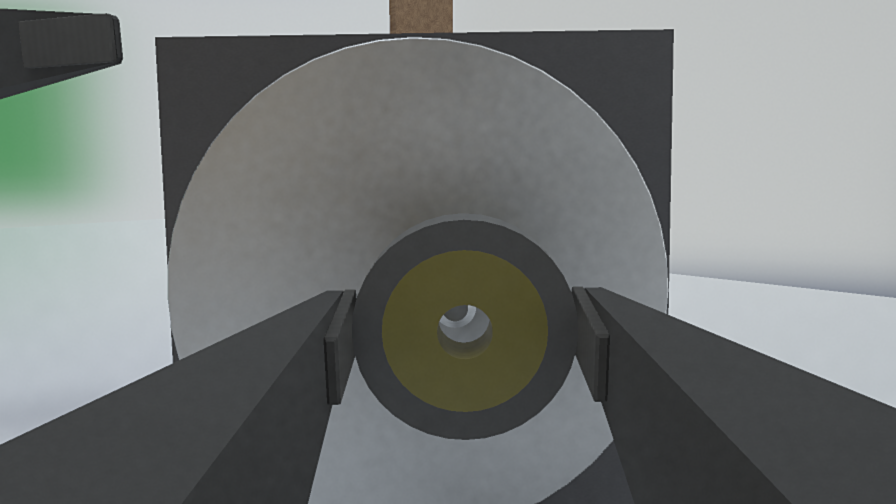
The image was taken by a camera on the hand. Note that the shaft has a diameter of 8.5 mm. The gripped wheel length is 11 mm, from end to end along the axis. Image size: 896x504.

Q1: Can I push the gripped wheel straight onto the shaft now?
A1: Not yet. Tilt the gripped wheel's tail end 2.4° toward the top of the picture, pivoting on its leading end. Move the gripped wheel 2 mm to the left and 1 mm toward the top of the picture. Then guide it straight on.
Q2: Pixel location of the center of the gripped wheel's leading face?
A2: (463, 317)
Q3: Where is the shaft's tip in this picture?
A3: (455, 308)
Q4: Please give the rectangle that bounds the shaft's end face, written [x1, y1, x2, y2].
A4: [442, 295, 468, 321]
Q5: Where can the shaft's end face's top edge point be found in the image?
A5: (455, 295)
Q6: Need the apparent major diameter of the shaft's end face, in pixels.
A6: 26
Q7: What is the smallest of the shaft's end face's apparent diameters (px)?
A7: 26
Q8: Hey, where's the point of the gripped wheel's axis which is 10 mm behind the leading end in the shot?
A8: (464, 330)
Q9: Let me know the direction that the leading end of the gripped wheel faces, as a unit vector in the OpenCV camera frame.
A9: [0.01, -0.16, 0.99]
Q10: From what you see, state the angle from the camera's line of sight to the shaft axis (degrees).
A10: 10.6
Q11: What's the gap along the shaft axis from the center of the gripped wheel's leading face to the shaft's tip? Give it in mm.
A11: Hard to tell when looking along the axis: roughly 0 to 9 mm. A look from the side would settle it.
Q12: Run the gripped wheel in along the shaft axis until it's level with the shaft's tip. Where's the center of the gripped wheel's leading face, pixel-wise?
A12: (463, 315)
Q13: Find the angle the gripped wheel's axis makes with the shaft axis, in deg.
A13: 2.4
